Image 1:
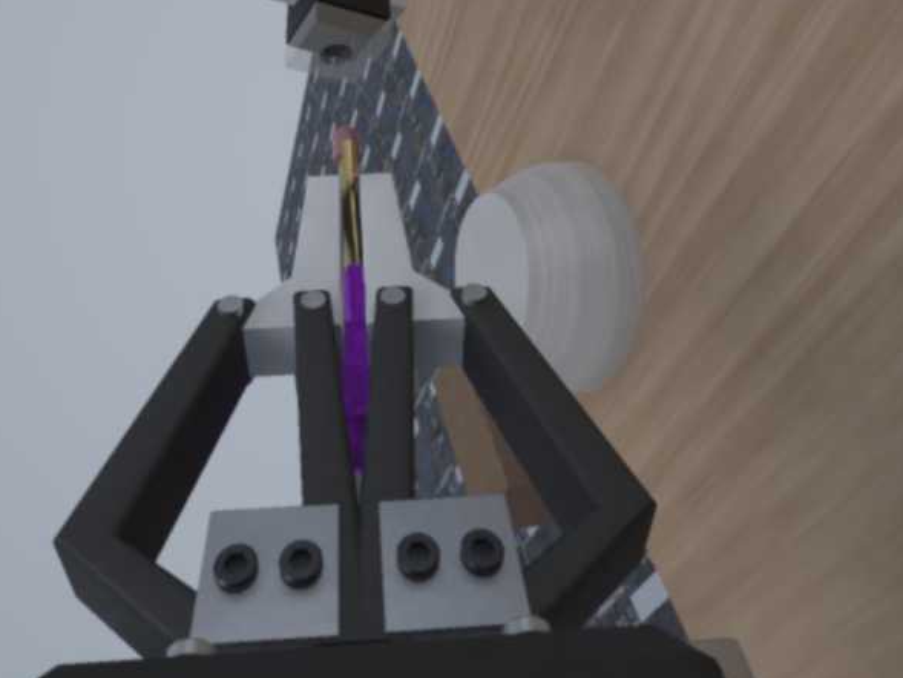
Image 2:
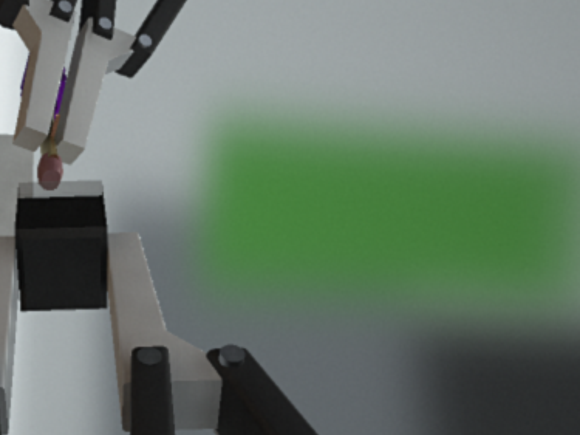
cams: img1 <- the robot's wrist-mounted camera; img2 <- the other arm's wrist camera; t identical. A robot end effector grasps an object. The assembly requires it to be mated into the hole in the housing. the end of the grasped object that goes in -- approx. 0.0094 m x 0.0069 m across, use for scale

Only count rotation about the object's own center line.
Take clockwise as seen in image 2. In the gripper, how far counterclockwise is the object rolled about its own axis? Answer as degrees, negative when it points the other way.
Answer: 9
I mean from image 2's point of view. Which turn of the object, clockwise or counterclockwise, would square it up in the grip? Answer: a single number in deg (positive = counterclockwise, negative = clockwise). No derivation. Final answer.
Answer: -9
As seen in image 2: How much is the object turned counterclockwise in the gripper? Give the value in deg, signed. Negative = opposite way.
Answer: 9
